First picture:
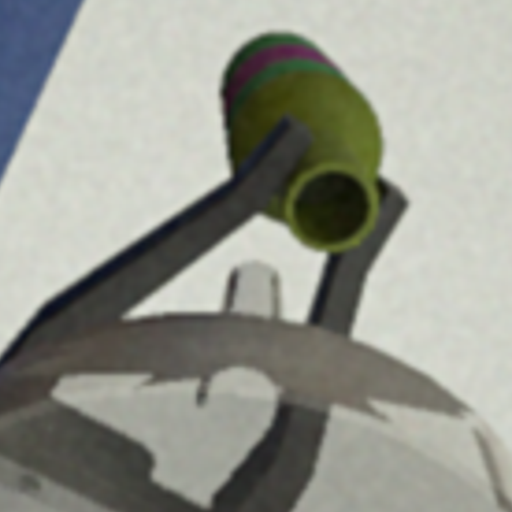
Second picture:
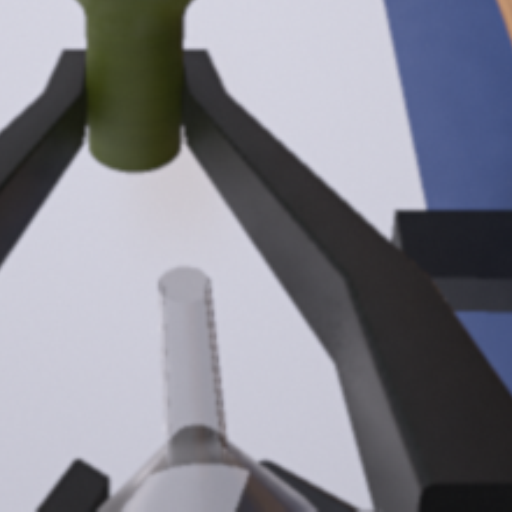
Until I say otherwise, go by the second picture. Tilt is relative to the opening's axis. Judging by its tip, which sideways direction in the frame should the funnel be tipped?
Right
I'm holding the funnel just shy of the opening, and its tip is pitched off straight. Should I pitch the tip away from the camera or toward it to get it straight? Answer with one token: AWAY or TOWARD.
TOWARD
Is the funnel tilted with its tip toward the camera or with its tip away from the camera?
It's tilted 4° with its tip away from the camera.
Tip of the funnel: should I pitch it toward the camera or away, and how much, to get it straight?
Toward, 4°
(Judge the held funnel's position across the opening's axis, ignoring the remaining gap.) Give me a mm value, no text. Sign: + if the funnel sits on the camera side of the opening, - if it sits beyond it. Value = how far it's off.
13
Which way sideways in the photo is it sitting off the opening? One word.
right
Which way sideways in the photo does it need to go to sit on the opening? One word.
left
